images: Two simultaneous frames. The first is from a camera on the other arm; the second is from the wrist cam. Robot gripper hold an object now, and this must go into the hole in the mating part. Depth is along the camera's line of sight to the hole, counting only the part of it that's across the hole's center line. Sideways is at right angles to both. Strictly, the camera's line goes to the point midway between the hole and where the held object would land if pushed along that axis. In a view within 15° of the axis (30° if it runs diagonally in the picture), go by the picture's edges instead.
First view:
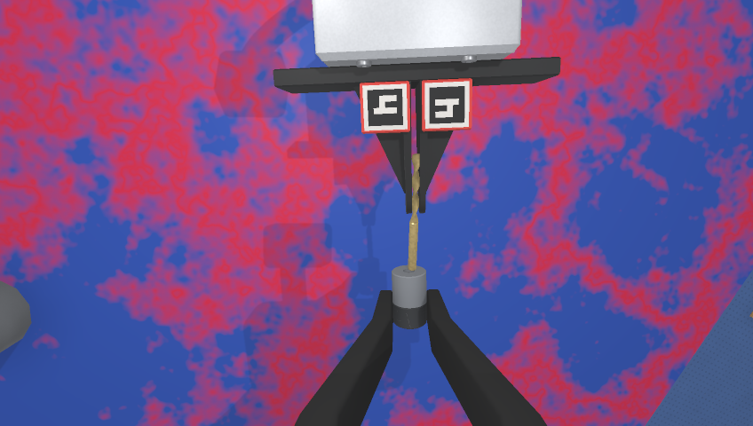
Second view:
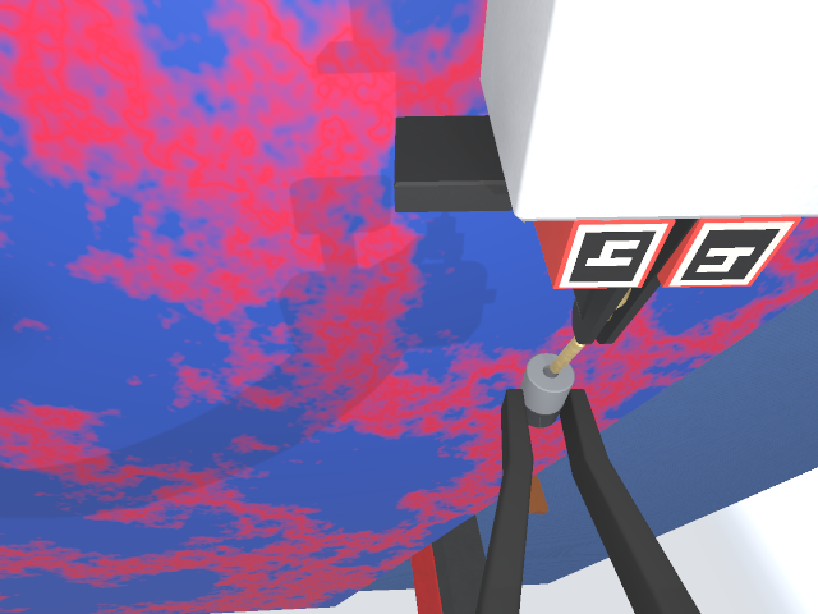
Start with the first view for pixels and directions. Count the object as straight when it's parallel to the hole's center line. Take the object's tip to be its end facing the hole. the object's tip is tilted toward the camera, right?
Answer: no
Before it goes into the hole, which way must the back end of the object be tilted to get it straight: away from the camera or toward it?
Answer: The back end must be tilted 15° away from the camera.
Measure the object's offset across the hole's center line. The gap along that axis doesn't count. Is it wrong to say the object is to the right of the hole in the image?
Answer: No
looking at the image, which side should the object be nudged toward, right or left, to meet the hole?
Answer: left
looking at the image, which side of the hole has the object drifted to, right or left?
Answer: right
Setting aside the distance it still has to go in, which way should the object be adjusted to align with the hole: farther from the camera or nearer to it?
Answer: Nearer
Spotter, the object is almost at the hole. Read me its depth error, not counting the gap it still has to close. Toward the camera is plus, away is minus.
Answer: -0.8 mm
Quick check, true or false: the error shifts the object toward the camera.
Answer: False
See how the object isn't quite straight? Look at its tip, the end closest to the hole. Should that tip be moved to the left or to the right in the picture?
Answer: Right
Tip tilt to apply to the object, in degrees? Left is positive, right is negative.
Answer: -3°
